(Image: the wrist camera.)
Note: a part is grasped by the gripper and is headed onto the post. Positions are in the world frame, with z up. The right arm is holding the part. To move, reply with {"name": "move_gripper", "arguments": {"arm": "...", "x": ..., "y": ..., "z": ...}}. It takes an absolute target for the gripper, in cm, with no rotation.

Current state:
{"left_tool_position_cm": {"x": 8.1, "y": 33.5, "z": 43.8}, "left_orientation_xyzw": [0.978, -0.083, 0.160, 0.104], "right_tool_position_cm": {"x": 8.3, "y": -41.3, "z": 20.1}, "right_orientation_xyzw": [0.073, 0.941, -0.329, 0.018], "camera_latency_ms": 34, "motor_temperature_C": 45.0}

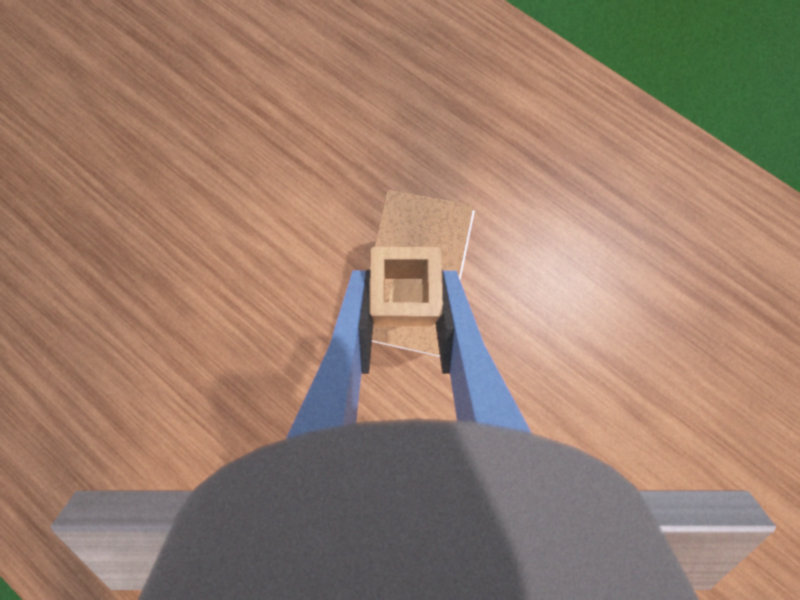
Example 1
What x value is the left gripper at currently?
8.1 cm
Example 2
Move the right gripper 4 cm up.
{"name": "move_gripper", "arguments": {"arm": "right", "x": 8.3, "y": -41.3, "z": 24.1}}
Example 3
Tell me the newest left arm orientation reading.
[0.978, -0.083, 0.160, 0.104]
